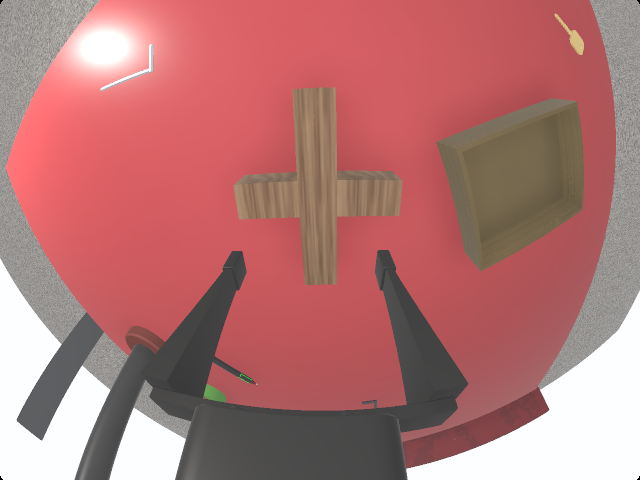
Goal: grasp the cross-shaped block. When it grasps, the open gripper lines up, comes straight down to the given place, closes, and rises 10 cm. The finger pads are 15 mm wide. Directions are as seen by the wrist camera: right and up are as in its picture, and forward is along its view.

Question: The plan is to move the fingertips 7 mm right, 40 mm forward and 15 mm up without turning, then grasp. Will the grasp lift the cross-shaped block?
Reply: Yes
